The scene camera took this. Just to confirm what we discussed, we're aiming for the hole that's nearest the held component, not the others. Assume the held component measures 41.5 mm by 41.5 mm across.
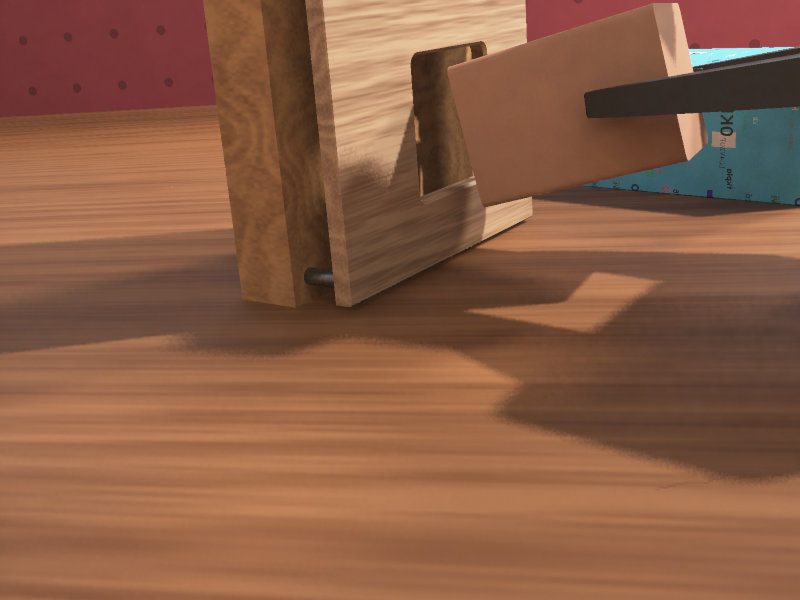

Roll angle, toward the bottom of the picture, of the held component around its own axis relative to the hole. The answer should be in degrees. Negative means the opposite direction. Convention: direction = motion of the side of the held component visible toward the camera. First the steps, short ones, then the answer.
Across its leading end, its midline runs from (471, 63) to (505, 196)
Matched to the hole, that would run from (470, 63) to (506, 195)
So it's rolled about 1° toward the top of the picture
=> -1

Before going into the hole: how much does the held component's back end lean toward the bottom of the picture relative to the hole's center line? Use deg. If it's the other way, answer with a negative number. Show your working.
Leading end at (488, 130)
20 mm back along its center line: (550, 113)
If it were straight, that would be at (548, 131)
The difference has a component of 17.8 px toward the top of the picture
At about 3.45 px/mm, that's 17.8 / 3.45 = 5.2 mm
Its back end leans asin(5.2 / 20) = 15° that way, so its leading end points toward the bottom of the picture
=> -15

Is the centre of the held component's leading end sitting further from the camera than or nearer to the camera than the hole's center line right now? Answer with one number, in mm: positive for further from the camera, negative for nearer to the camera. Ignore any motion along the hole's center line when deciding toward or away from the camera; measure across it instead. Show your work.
Leading end at (488, 130), hole at (454, 120)
Gap along the axis ≈ 9.7 mm
Pushed straight in, it lands at (461, 130)
Its miss has a component of 7.0 px further from the camera
Scale that way ≈ 1.67 px/mm
Offset = 7.0 / 1.67 = 4.2 mm
=> 4.2

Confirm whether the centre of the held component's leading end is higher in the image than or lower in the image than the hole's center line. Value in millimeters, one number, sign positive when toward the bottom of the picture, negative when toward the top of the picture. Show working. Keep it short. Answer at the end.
Leading end at (488, 130), hole at (454, 120)
Gap along the axis ≈ 9.7 mm
Pushed straight in, it lands at (461, 130)
Its miss has a component of 9.5 px toward the bottom of the picture
Scale that way ≈ 3.29 px/mm
Offset = 9.5 / 3.29 = 2.9 mm
=> 2.9

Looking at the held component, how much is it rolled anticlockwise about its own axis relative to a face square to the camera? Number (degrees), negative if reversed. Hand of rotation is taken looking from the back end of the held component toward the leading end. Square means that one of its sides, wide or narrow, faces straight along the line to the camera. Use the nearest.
1

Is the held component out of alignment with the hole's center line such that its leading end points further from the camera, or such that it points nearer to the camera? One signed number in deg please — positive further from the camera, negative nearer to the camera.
-8
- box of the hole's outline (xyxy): [411, 43, 491, 202]
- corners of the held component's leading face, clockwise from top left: (445, 67), (494, 59), (525, 184), (482, 208)
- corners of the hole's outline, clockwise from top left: (411, 56), (485, 43), (491, 175), (422, 202)
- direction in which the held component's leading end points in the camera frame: [-0.87, 0.16, 0.47]
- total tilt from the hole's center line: 17 degrees
